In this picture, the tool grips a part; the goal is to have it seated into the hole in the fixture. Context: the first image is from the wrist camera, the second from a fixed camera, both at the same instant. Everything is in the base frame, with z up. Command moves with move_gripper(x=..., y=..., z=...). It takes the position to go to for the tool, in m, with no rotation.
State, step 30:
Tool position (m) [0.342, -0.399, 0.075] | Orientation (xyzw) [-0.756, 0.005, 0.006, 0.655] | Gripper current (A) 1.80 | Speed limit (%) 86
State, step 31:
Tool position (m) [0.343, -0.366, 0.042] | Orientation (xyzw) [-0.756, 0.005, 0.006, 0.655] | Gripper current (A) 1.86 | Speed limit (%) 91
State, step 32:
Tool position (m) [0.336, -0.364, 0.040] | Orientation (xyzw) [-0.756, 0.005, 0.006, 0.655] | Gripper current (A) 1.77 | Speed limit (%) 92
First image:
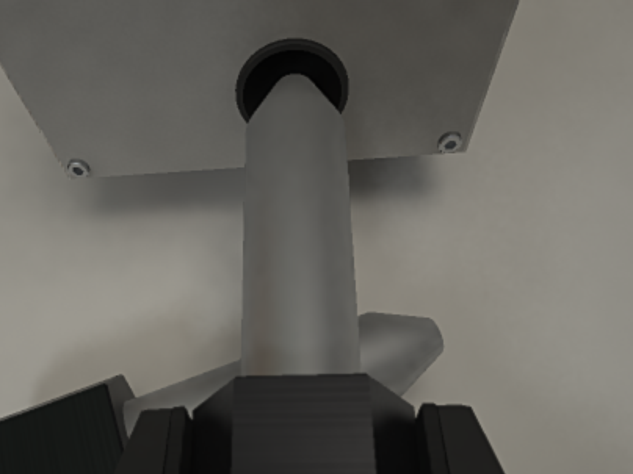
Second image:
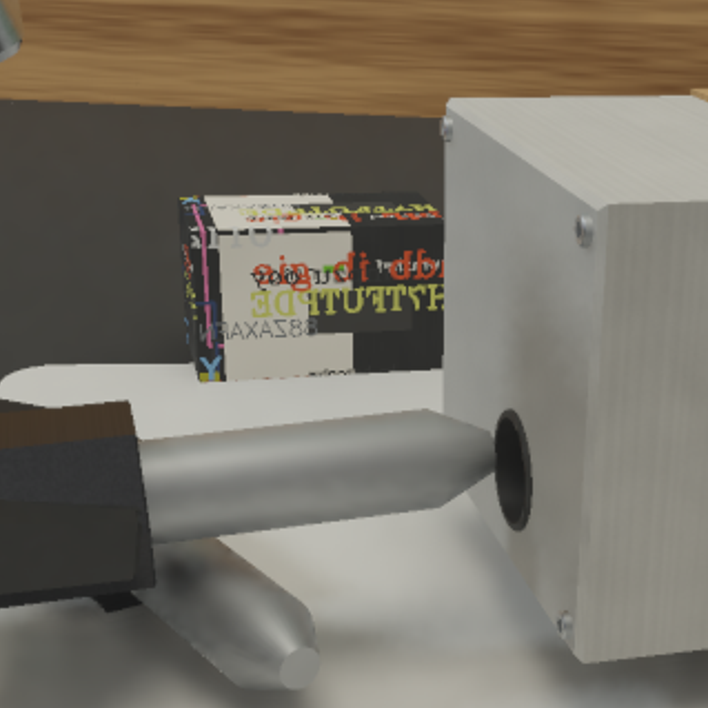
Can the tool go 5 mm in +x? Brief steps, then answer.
Now at [0.336, -0.364, 0.040]
Move by [0.005, 0.000, 0.000]
x: 0.336 + 0.005 = 0.341
y: -0.364 + 0.000 = -0.364
z: 0.040 + 0.000 = 0.040
Answer: move_gripper(x=0.341, y=-0.364, z=0.040)
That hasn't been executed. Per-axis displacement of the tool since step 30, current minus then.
[-0.006, 0.035, -0.035]
